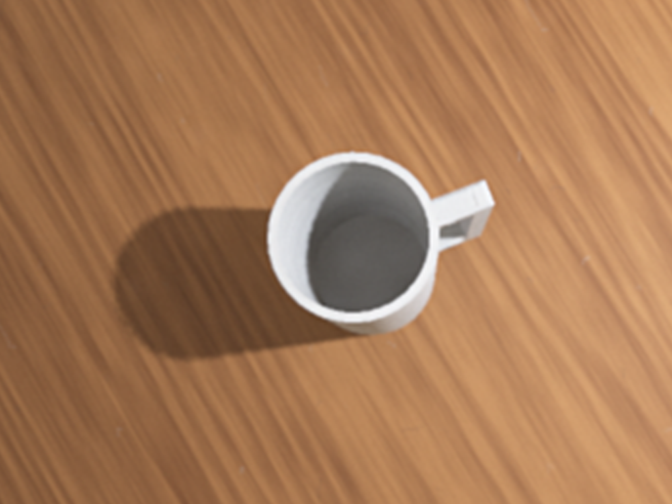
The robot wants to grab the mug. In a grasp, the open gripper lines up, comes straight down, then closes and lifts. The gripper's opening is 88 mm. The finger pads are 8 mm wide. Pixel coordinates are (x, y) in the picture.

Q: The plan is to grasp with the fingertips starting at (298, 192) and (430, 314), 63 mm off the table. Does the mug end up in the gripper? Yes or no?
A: Yes
